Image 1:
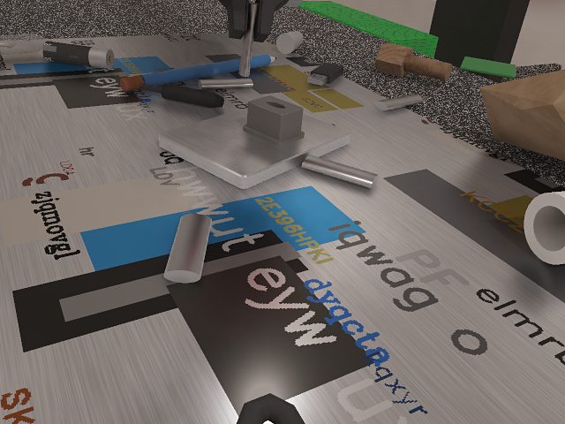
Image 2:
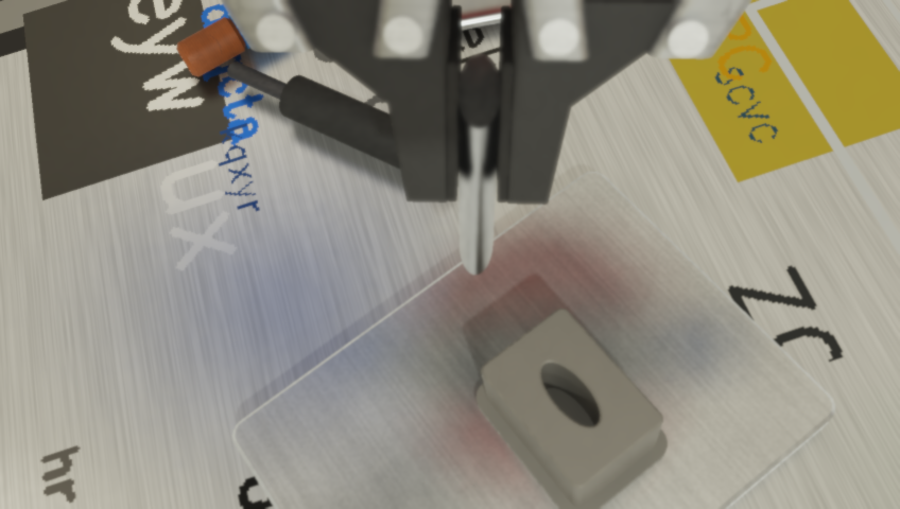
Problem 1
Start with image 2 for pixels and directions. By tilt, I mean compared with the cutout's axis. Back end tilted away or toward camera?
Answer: away
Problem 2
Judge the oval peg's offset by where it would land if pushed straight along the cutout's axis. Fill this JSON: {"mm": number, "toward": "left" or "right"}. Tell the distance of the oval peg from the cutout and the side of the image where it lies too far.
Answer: {"mm": 12.6, "toward": "left"}
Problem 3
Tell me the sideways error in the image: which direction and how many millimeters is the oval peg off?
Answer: Left, 12.6 mm
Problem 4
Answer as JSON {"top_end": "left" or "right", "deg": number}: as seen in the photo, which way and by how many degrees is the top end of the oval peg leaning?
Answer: {"top_end": "right", "deg": 6}
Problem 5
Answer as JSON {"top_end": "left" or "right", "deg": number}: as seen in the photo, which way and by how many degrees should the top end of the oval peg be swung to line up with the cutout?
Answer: {"top_end": "left", "deg": 6}
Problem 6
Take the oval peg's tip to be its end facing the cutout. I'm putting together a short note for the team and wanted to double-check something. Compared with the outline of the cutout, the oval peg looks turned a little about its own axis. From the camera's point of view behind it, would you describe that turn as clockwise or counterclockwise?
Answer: Clockwise
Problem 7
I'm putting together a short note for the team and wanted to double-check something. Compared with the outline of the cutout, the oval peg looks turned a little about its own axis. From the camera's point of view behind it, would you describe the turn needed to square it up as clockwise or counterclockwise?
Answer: Counterclockwise
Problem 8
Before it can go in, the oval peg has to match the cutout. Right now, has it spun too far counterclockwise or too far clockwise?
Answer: clockwise
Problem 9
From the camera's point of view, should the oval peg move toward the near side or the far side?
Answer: Toward the near side.
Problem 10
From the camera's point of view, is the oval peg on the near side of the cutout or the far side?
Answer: The far side.
